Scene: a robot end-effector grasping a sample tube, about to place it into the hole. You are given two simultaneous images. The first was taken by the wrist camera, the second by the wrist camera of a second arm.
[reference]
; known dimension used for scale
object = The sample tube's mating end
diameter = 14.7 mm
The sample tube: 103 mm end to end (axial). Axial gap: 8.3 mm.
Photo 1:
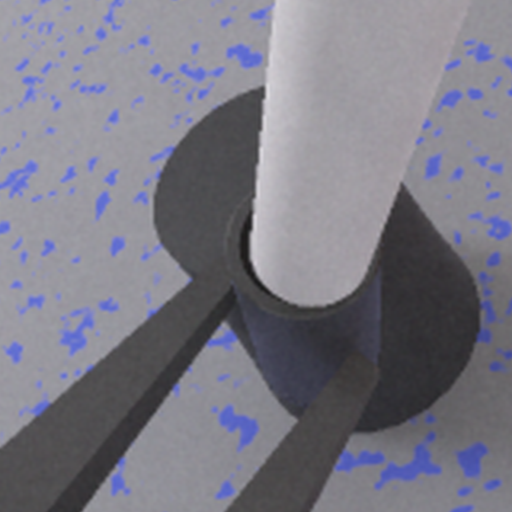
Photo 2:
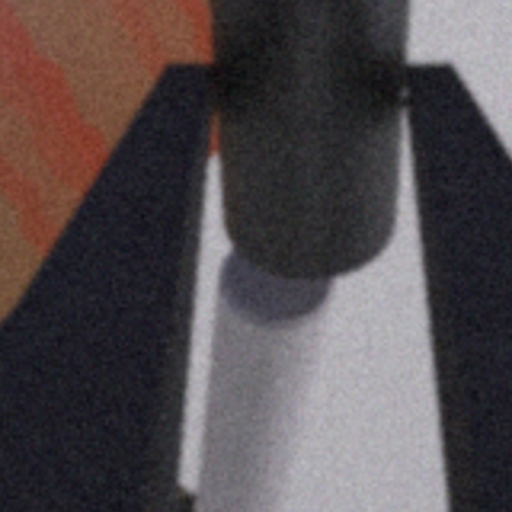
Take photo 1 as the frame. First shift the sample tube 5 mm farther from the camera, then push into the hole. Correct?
No. Tilt the sample tube's rear end 7° left, pivoting on its tip. Then make that move, and guide it straight in.
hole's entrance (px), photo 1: (303, 243)
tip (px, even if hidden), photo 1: (309, 252)
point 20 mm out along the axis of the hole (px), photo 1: (294, 176)
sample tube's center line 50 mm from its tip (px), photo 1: (363, 27)
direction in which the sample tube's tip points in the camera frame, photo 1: [-0.13, 0.47, 0.87]
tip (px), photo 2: (277, 276)
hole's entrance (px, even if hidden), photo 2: (309, 216)
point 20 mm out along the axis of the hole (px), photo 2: (309, 315)
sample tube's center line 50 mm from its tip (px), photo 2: (248, 456)
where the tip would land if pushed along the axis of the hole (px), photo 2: (276, 233)
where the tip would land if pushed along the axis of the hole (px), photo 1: (312, 276)
